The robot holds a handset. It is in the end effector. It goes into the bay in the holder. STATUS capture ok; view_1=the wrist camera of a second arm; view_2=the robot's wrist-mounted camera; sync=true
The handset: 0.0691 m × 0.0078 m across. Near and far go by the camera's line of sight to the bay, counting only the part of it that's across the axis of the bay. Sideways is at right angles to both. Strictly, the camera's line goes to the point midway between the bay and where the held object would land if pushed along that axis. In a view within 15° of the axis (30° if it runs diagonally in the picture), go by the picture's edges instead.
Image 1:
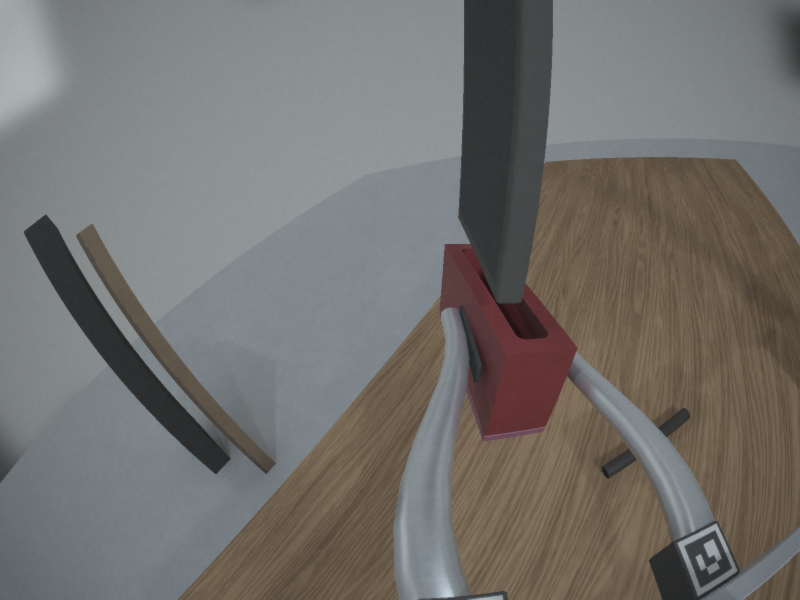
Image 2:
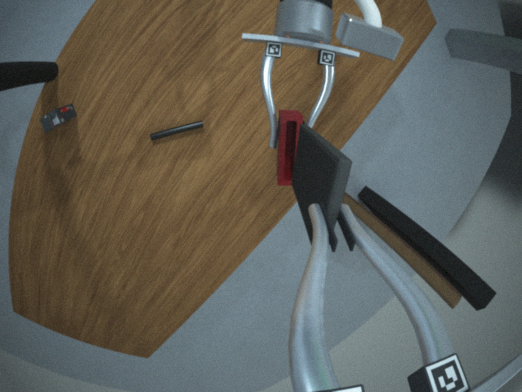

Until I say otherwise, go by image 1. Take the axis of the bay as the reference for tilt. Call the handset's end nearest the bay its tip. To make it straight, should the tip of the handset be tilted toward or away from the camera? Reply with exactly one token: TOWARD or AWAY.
TOWARD
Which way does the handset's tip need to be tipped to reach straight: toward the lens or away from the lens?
Toward the lens, by 3.5°.
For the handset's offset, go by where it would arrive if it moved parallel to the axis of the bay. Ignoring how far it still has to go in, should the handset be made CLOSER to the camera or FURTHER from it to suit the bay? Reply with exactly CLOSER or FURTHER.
FURTHER
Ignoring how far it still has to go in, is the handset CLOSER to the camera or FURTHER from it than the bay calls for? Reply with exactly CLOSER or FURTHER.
CLOSER
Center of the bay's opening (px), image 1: [497, 283]
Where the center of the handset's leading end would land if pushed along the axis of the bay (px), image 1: [478, 285]
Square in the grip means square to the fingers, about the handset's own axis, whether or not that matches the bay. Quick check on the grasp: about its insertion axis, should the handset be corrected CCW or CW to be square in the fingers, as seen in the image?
CCW
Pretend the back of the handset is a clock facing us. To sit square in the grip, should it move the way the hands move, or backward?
It should move backward, 4.7°.
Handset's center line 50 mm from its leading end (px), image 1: [494, 113]
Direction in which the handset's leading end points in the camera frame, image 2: [-0.01, -0.45, 0.89]
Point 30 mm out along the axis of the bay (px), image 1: [508, 209]
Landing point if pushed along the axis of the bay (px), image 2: [297, 151]
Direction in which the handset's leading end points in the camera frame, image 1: [0.01, 0.83, 0.55]
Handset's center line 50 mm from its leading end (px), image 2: [308, 171]
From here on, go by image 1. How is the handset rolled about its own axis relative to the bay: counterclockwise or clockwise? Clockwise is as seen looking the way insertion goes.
Clockwise
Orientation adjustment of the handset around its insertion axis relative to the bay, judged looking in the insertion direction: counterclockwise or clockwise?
counterclockwise
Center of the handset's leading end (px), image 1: [483, 253]
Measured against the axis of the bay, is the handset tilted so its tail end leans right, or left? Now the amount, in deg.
Left, 0.5 deg
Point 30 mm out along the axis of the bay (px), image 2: [293, 161]
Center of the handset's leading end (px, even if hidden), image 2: [299, 155]
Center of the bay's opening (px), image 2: [290, 152]
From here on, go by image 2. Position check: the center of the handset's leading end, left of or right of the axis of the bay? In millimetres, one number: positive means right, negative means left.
8.2
